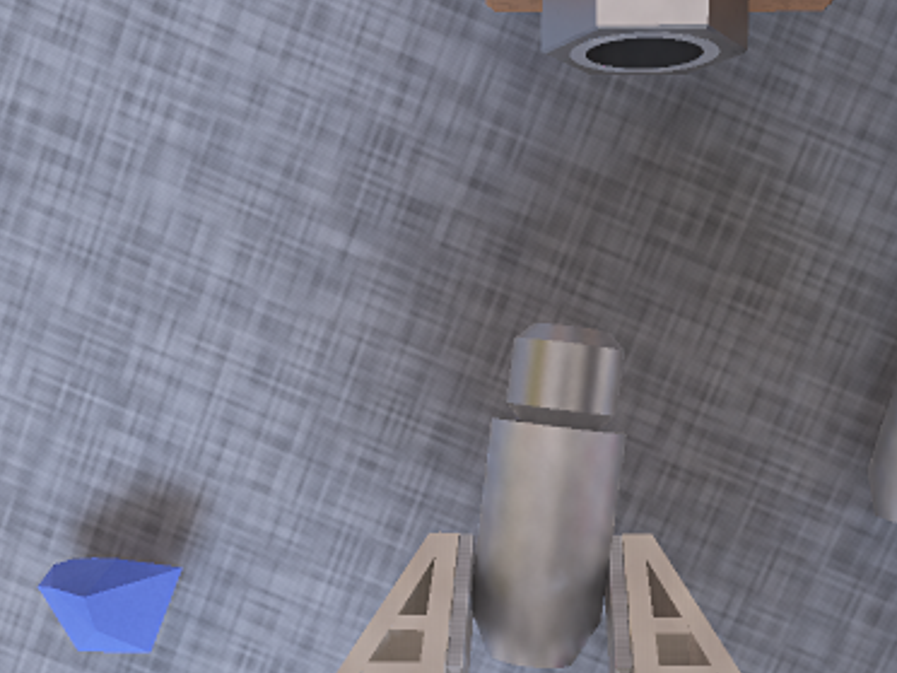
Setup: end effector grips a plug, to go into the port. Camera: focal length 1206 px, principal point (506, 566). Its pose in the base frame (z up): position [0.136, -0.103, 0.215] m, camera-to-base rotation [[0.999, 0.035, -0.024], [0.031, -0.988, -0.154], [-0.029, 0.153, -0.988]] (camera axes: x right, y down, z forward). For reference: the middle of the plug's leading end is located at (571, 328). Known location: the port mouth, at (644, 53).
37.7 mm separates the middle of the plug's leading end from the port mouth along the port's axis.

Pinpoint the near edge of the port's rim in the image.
(646, 37)
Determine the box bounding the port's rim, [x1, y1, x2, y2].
[585, 37, 703, 68]
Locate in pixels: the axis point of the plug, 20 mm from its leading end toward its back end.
(554, 466)
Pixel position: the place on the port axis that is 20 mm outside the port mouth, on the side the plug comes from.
(641, 202)
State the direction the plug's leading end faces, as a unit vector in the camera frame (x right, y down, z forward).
[0.12, -0.98, -0.14]
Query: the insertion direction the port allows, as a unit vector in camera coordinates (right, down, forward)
[0.00, -0.99, -0.15]
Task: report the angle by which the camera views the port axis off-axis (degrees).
75.8
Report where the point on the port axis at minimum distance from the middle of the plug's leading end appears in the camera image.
(638, 328)
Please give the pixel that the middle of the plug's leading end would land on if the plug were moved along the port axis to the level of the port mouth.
(575, 52)
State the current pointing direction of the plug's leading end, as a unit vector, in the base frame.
[0.09, 1.00, -0.01]
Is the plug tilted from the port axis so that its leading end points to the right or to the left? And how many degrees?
6.6° right
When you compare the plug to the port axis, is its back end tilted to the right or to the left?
left
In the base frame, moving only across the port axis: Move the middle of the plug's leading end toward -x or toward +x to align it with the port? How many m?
0.0096 m +x
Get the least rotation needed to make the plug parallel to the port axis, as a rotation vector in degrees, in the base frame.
[1, 0, 7]
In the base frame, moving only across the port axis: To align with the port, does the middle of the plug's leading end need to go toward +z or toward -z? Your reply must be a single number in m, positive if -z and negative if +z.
0.0008
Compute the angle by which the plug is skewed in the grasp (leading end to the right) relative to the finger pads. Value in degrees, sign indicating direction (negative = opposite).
6.7
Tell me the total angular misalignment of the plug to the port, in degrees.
6.7
